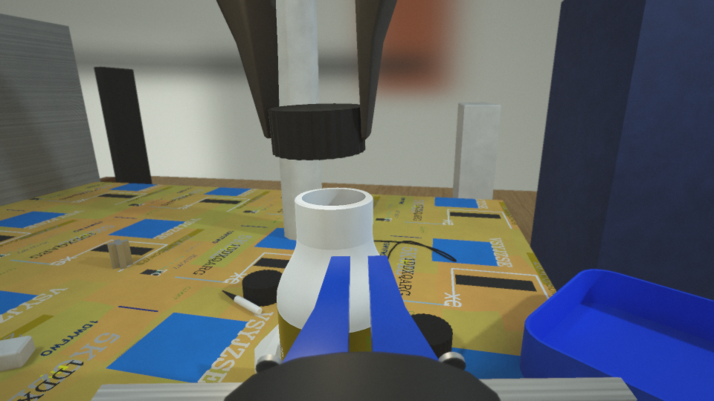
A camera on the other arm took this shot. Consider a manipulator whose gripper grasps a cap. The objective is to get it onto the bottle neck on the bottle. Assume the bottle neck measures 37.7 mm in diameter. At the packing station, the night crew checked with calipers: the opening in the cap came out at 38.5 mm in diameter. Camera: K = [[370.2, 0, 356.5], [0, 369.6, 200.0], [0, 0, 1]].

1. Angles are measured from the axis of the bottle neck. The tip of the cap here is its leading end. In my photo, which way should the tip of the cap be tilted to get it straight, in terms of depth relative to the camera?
Toward the camera

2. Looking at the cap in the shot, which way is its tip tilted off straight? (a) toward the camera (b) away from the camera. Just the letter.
b

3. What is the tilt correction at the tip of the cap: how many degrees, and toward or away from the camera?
3° toward the camera

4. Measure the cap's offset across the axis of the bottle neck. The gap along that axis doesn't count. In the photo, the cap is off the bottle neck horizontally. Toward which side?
The left side

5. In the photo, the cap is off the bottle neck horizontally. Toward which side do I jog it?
The right side

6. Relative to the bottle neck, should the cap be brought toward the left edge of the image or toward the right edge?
It should be brought toward the right edge.
